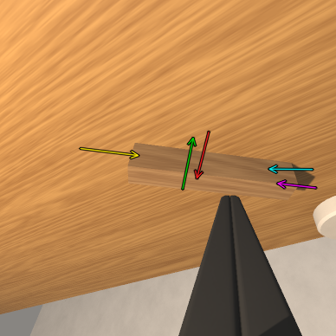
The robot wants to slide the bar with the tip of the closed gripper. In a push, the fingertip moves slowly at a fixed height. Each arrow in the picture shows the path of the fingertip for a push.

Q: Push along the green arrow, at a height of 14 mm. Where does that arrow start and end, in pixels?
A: From (182, 189) to (193, 138)

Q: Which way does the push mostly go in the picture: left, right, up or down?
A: up

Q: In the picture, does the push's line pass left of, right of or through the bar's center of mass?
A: Left of it

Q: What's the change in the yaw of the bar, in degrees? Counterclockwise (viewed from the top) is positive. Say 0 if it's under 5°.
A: -40
